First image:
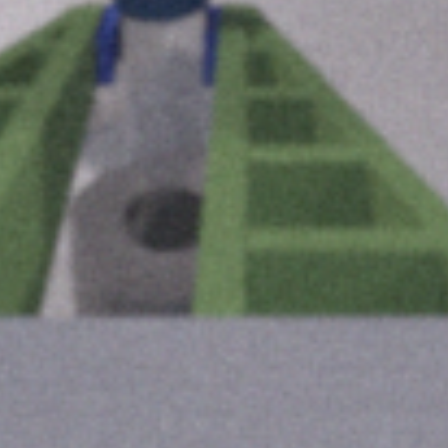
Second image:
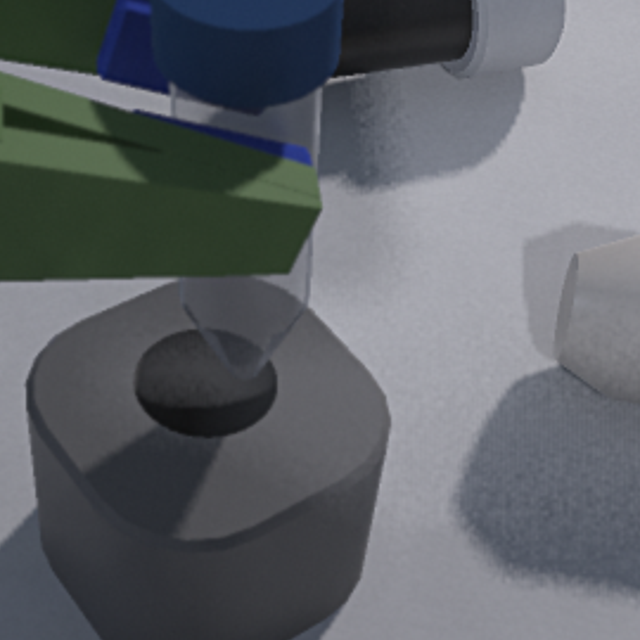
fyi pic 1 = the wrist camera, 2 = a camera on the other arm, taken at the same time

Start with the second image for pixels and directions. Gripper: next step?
Tilt the grasped tube's top 2° right, pivoting on its lower end. Shift the grasped tube 3.5 mm left. Then push it straight in.
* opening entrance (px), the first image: [168, 218]
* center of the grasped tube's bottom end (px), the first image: [169, 193]
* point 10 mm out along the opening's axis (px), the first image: [167, 164]
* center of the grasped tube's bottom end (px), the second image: [244, 368]
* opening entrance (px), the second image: [206, 381]
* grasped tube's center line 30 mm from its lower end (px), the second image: [246, 115]
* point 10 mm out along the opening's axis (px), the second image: [209, 308]
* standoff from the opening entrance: 1.6 mm
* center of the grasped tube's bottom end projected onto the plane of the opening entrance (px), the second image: [243, 379]
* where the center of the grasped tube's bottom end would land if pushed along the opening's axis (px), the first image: [169, 201]
